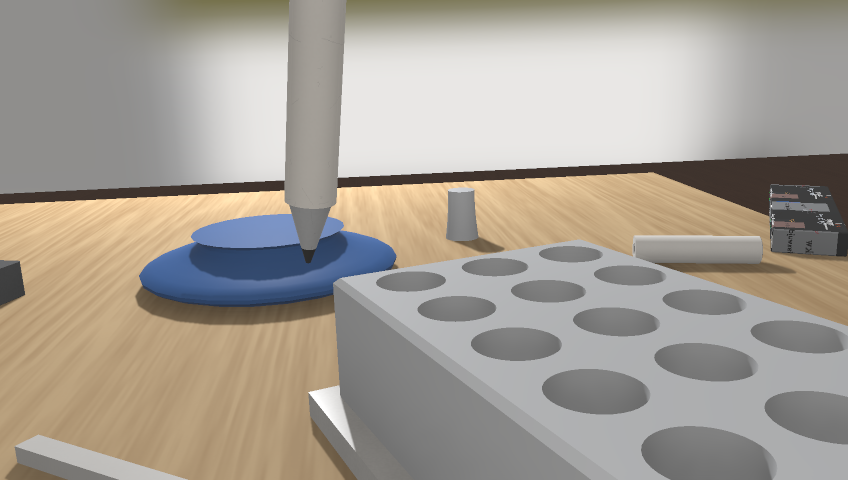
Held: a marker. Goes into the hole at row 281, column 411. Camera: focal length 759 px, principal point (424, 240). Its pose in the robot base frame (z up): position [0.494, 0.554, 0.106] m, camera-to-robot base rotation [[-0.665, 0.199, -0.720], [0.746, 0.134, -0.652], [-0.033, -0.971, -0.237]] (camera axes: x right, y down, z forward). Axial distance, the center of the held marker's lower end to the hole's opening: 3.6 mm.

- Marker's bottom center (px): (308, 262)
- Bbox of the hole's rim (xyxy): [376, 271, 445, 291]
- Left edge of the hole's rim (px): (376, 283)
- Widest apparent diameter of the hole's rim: 70 px
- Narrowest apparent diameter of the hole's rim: 20 px
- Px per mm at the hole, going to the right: 3.6
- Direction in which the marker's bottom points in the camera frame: [-0.08, 0.94, 0.33]
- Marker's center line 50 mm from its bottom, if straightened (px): (295, 88)
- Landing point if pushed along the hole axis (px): (309, 274)

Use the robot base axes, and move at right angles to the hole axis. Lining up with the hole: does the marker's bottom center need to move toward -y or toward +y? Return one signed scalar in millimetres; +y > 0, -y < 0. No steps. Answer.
29.2

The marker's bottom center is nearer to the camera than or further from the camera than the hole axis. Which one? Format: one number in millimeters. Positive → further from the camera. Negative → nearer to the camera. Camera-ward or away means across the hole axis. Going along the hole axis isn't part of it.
13.1

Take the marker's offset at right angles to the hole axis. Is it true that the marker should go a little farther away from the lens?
No

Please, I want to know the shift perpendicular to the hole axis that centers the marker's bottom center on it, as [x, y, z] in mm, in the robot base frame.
[-12.4, 29.2, 0.0]

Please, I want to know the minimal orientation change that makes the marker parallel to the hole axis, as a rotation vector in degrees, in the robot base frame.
[9, 0, 0]

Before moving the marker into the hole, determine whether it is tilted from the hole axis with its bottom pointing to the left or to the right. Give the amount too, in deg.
Left, 6.2°

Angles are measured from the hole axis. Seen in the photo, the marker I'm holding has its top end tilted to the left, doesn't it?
No

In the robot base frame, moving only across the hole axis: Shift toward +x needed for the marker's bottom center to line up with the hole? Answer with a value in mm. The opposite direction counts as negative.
-12.4

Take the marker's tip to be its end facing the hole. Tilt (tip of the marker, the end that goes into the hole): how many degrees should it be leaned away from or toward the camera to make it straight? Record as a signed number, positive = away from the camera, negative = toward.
-6.2°

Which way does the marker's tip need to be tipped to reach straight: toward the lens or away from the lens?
Toward the lens, by 6.2°.
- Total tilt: 8.7°
